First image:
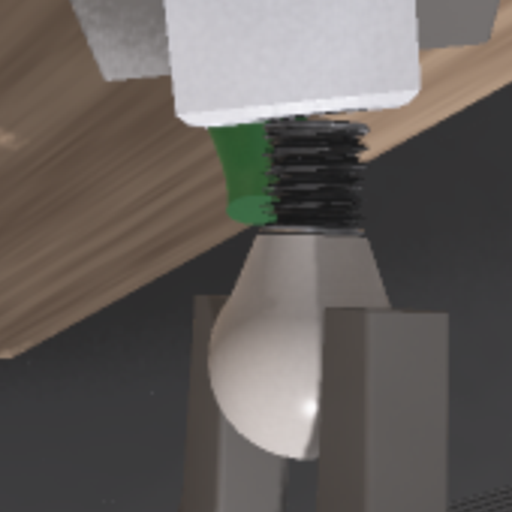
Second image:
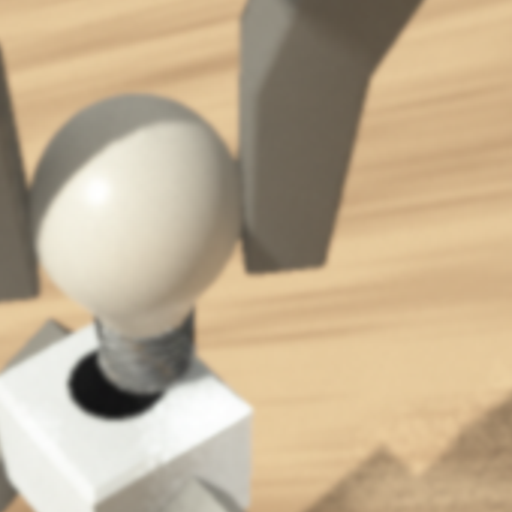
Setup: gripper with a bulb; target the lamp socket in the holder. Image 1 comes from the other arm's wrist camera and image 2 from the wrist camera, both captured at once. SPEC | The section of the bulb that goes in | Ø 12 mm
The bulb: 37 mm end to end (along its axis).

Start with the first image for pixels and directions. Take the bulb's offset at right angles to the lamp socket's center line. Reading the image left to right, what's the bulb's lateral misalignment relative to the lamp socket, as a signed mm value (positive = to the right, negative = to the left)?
+0.7 mm
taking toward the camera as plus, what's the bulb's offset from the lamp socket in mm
-4.9 mm
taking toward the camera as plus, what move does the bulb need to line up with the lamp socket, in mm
+4.9 mm
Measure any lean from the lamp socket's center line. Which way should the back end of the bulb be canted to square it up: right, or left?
It should be canted right.
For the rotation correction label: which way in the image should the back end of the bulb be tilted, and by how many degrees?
Right, 7°
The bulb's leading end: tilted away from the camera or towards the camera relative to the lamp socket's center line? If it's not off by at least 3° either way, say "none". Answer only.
Away
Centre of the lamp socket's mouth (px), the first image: [309, 114]
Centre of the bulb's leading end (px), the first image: [316, 124]
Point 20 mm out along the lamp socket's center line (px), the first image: [325, 304]
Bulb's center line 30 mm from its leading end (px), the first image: [305, 399]
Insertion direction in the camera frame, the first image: [-0.10, -0.97, -0.21]
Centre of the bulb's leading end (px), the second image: [147, 353]
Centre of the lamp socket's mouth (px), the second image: [118, 381]
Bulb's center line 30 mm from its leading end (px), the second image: [132, 179]
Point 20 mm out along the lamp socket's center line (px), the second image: [104, 254]
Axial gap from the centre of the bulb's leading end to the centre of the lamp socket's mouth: 1.0 mm
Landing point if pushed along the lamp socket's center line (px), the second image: [148, 358]
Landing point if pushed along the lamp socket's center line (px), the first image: [315, 115]
